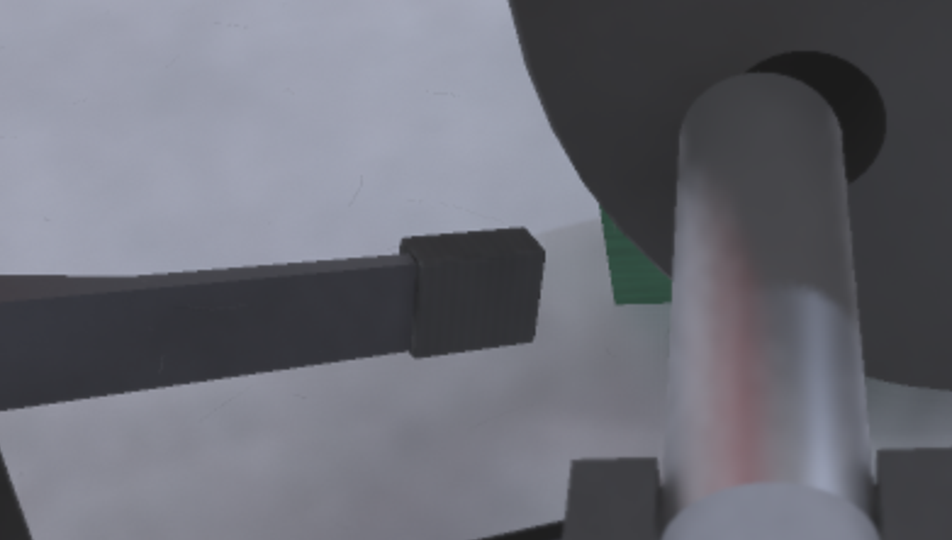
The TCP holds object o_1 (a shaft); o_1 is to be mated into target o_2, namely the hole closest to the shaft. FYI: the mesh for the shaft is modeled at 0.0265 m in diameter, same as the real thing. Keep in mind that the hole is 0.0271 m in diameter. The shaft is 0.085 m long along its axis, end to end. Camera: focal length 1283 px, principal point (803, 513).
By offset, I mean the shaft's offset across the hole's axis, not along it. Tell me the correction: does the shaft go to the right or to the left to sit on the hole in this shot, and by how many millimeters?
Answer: To the right, 7.0 millimeters
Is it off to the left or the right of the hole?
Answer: left
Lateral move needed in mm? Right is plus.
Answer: 7.0 mm
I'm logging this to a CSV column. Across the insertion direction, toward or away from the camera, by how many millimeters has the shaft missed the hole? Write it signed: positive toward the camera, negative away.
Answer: -3.0
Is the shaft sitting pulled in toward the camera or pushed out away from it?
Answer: Pushed out away from the camera, 3.0 mm.
